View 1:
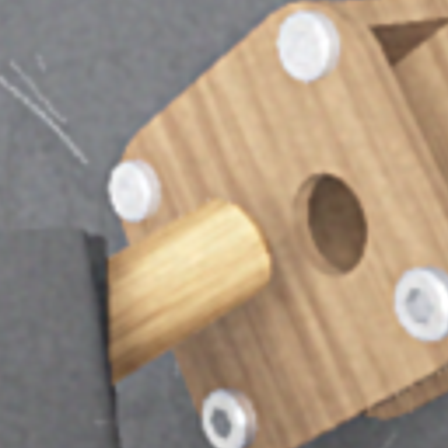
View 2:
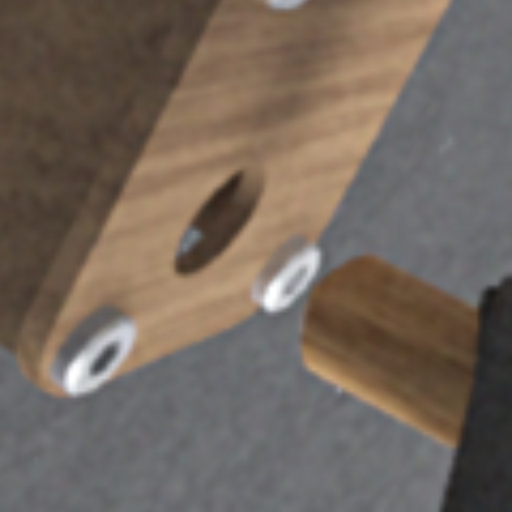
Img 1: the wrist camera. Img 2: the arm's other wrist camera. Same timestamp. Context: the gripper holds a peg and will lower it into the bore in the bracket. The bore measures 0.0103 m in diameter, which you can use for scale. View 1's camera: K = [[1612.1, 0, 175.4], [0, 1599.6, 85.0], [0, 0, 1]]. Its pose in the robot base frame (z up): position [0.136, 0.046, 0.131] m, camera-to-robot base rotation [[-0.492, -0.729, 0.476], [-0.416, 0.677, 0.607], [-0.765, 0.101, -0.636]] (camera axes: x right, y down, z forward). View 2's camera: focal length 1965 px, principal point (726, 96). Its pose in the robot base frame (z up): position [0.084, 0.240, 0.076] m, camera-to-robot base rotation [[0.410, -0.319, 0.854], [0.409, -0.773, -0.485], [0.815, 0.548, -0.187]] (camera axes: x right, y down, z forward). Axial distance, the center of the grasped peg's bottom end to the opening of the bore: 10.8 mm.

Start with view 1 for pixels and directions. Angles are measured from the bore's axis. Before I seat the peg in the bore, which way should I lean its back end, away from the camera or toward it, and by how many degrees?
Toward the camera, by 10 degrees.
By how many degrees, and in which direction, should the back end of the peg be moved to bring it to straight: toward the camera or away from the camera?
10°, toward the camera
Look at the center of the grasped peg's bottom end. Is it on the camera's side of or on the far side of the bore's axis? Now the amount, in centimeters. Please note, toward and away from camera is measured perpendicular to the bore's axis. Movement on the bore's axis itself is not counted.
0.04 cm to the camera's side
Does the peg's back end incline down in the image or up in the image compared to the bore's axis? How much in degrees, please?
17° down
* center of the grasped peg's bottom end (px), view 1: (248, 236)
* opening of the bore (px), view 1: (328, 224)
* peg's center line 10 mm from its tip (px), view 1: (165, 287)
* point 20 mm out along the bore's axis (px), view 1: (170, 259)
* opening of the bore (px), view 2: (221, 220)
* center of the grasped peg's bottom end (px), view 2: (330, 305)
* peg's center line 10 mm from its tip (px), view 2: (430, 358)
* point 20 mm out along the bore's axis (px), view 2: (427, 370)
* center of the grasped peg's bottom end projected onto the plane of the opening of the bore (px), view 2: (220, 225)
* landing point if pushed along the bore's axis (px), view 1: (330, 218)
